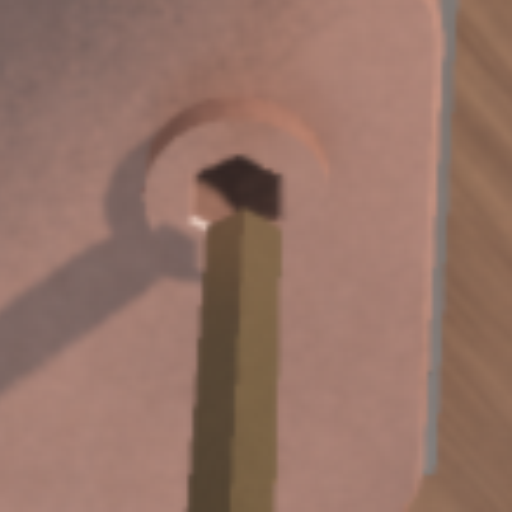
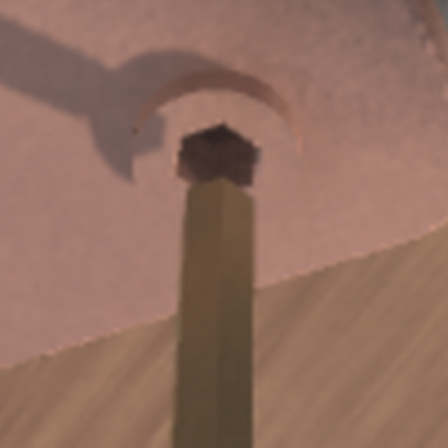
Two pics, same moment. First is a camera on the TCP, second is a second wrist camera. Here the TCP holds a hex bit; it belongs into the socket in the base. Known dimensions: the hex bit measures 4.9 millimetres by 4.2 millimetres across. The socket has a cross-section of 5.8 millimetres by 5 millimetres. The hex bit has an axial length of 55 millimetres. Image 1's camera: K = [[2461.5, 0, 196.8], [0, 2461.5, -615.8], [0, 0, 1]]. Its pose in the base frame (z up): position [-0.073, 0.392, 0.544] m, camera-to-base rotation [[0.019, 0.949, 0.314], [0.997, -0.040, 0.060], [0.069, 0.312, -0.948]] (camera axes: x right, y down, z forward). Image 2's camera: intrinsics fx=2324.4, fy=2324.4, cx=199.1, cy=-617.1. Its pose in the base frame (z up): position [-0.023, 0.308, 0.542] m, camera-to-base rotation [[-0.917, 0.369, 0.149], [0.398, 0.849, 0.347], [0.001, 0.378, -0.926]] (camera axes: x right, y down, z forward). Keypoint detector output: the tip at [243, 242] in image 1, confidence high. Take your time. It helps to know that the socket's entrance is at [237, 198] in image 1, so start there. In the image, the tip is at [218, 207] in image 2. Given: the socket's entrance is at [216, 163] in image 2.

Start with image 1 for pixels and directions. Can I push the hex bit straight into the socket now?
Yes. It's lined up and straight, so guide it straight in.
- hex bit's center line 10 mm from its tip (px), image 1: [238, 362]
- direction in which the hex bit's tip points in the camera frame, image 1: [0.05, -0.30, 0.95]
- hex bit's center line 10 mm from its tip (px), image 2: [214, 314]
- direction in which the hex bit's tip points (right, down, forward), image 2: [0.03, -0.27, 0.96]
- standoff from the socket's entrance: 4 mm
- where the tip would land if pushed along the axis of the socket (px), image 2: [219, 167]
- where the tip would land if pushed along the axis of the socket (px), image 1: [243, 198]
